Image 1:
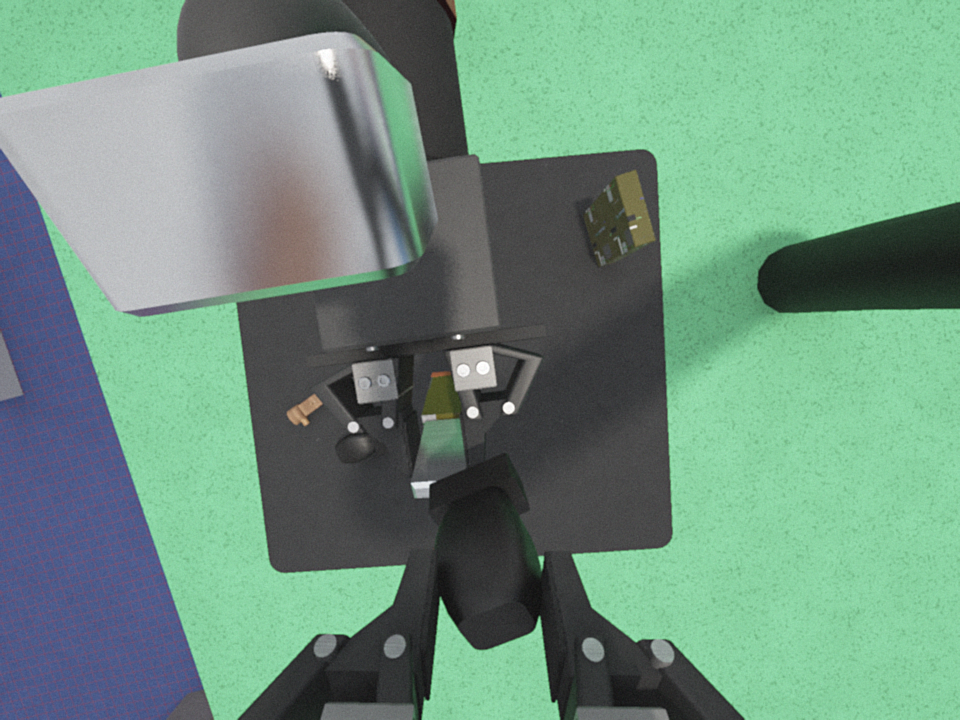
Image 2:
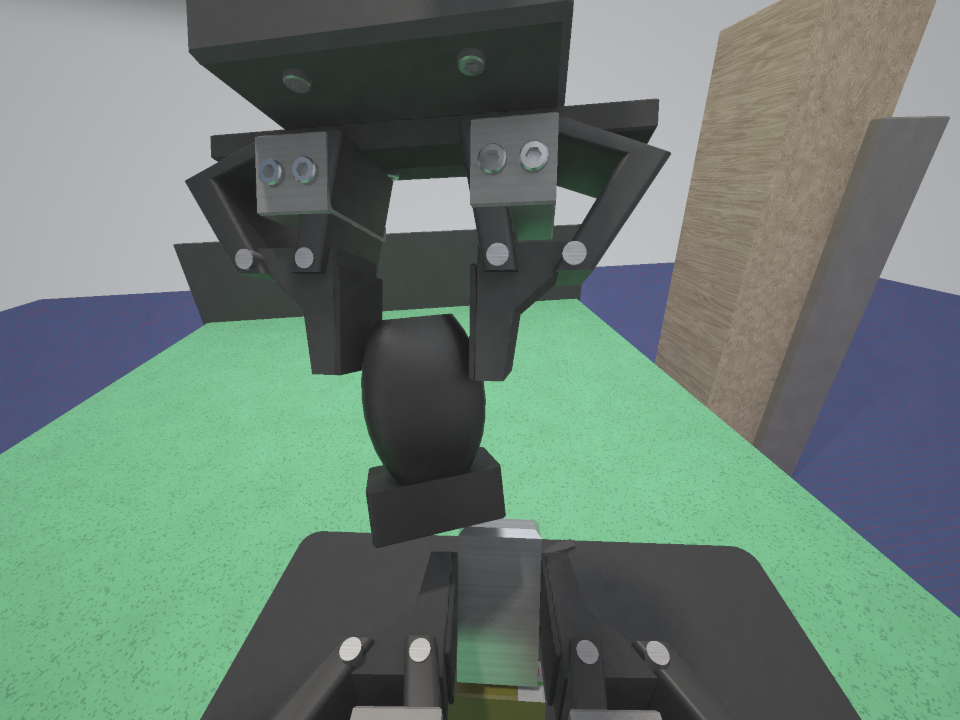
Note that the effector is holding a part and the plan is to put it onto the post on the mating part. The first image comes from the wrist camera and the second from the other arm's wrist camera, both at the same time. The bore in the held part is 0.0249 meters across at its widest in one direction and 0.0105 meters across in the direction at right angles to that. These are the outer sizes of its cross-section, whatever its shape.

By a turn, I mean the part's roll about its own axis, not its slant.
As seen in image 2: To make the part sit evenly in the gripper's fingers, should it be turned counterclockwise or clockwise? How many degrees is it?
24 degrees clockwise
